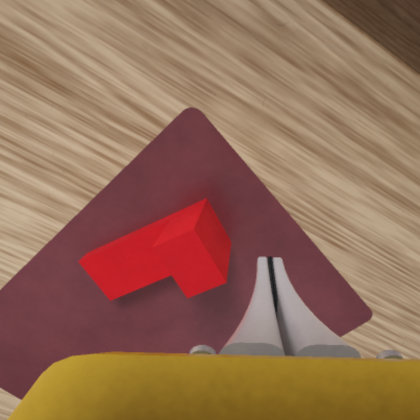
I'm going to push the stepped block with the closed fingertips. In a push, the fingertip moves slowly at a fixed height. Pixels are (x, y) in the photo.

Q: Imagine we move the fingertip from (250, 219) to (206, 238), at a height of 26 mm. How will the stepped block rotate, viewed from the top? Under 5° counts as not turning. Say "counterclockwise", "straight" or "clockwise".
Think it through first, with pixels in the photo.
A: In the photo, it goes mostly left.
The center of mass is at (172, 250). Projected to the push's height, it's at (170, 254).
The push's line passes through the center of mass.
Pushing left, through the center of mass, slides it with almost no turn.
Answer: straight
